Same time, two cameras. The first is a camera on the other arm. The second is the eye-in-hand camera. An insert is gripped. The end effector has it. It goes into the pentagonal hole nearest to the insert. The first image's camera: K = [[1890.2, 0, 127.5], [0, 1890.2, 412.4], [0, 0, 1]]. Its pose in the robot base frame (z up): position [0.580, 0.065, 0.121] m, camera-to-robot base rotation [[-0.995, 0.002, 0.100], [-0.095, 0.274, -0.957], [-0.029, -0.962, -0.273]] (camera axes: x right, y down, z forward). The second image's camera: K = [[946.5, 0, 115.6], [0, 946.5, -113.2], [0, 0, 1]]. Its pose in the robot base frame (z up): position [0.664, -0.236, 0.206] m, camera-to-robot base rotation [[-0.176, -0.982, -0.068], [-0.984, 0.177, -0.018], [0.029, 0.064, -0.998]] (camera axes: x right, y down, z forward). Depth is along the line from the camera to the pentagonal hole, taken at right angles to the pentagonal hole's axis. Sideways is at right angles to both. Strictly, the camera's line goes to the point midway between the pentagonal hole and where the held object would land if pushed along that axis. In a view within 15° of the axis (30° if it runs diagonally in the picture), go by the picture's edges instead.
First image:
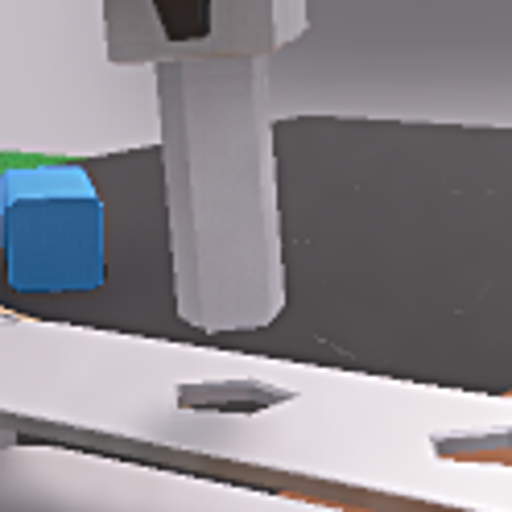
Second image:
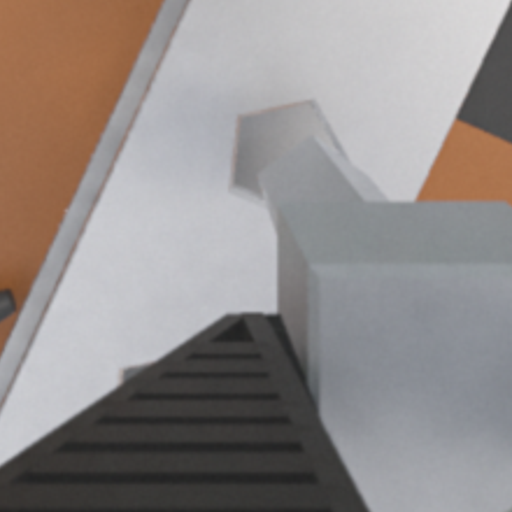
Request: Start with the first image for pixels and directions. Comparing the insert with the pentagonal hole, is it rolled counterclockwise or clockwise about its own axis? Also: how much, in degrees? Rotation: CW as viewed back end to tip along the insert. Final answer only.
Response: 24° counterclockwise

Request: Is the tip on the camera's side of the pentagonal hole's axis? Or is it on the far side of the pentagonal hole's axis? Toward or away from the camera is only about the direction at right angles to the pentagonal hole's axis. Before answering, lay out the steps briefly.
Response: The first image: tip at (233, 319), pentagonal hole at (229, 395)
The second image: tip at (310, 190), pentagonal hole at (286, 159)
Let g be the gap along the axis, d the offset away from the first image's camera, and s the offset to the right in the first image
s ≈ 1.0 mm
In the first image it looks 13.5 mm out along the axis: 0.96 g + 0.27 d = 13.5
In the second image it looks 0.8 mm across the axis (right is positive): 0.95 d - 0.31 s = 0.8
Solving: g = 13.7 mm, d = 1.2 mm
Answer: far side

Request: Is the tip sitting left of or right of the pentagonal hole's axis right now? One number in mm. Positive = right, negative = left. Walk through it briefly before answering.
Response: Tip at (233, 319), pentagonal hole at (229, 395)
Gap along the axis ≈ 13.7 mm
Pushed straight in, it lands at (234, 394)
Its miss has a component of 5.4 px right
Scale that way ≈ 5.58 px/mm
Offset = 5.4 / 5.58 = 1.0 mm
Answer: 1.0

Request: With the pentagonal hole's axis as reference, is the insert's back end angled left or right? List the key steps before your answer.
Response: Tip at (233, 319)
30 mm back along its center line: (219, 152)
If it were straight, that would be at (231, 151)
The difference has a component of 11.9 px left
At about 5.78 px/mm, that's 11.9 / 5.78 = 2.1 mm
Its back end leans asin(2.1 / 30) = 4° that way, so its tip points right
Answer: left
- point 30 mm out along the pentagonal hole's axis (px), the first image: (227, 230)
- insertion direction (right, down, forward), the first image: [0.03, 0.96, 0.27]
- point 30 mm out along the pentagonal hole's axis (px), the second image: (326, 225)
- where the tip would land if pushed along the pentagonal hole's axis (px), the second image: (293, 162)
